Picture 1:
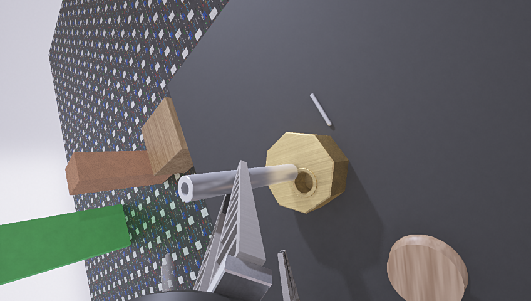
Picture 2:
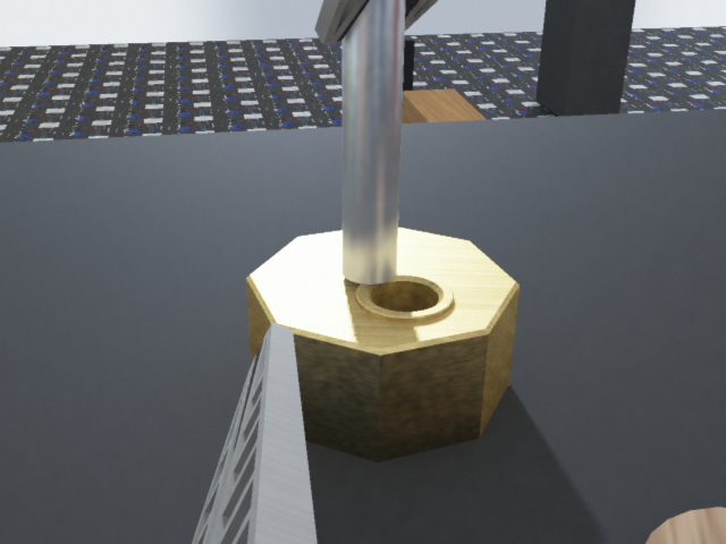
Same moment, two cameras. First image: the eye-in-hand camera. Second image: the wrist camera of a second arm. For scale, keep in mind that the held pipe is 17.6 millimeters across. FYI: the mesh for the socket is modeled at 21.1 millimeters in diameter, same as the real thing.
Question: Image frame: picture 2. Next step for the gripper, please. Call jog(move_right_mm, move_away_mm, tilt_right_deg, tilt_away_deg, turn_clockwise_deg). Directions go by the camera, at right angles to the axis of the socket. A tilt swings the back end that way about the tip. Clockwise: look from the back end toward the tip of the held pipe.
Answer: jog(11.3, -13.4, 0, 0, 0)
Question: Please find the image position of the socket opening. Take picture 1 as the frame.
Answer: (302, 182)
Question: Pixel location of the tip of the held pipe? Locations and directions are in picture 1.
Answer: (290, 172)
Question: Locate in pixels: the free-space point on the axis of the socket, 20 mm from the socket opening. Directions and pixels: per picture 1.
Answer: (292, 185)
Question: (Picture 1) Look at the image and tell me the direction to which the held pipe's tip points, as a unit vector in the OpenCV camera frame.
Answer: [0.63, -0.03, 0.77]
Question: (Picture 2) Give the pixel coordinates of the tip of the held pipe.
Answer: (369, 271)
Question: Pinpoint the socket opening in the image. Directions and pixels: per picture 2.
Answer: (404, 292)
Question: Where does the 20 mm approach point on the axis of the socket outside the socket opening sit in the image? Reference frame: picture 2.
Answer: (407, 233)
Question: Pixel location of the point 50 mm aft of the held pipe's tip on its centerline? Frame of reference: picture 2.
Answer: (371, 120)
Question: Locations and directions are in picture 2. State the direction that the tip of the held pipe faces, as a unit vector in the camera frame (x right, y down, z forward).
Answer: [-0.01, 0.89, 0.45]
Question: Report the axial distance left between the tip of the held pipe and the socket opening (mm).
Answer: 0.2 mm
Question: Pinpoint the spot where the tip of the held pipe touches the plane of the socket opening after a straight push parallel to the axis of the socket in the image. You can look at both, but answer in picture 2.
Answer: (369, 272)
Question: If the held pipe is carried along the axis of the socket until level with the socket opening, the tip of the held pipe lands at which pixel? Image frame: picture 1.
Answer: (290, 172)
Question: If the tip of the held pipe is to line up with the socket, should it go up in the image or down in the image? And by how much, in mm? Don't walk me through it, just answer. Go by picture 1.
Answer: down, 13.1 mm
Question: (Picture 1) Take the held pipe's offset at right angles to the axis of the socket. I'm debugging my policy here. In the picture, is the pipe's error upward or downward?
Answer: Upward
